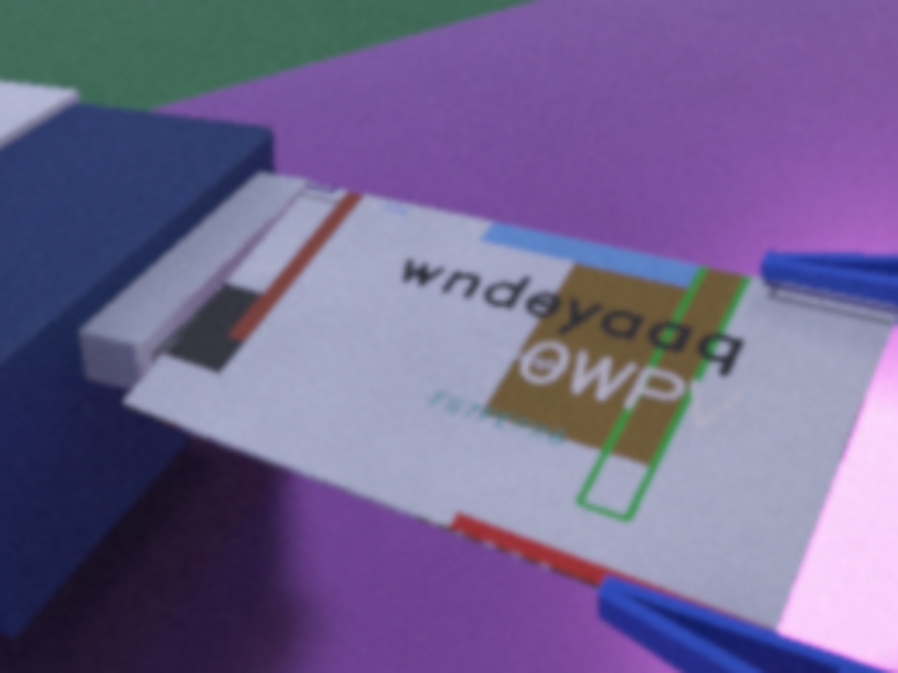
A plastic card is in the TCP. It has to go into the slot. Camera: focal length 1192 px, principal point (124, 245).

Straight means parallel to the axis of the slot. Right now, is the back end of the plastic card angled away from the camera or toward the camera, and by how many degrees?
Toward the camera, 7 degrees
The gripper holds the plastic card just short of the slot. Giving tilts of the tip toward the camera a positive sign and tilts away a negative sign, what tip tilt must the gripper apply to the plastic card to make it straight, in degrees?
+7°
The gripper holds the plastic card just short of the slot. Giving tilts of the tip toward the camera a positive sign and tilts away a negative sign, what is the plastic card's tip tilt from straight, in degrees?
-7°
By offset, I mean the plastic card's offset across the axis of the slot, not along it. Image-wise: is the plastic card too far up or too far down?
Too far down
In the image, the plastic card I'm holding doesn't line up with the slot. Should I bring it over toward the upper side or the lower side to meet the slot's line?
upper
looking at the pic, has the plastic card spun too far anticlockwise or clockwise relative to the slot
anticlockwise
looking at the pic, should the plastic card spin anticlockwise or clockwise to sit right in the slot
clockwise
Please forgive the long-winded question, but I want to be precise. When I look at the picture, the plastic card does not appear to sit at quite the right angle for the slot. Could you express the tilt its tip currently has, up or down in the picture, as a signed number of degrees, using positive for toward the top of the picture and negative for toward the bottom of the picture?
+4°
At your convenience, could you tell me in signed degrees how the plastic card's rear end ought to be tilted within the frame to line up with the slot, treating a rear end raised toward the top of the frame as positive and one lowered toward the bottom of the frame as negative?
+4°
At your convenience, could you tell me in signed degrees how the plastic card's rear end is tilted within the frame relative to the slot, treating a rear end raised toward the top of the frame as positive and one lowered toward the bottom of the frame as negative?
-4°
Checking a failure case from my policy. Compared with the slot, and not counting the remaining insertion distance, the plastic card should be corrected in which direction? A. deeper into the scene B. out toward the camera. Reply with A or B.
A
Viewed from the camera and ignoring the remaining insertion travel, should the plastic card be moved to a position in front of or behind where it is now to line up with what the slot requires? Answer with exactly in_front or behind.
behind
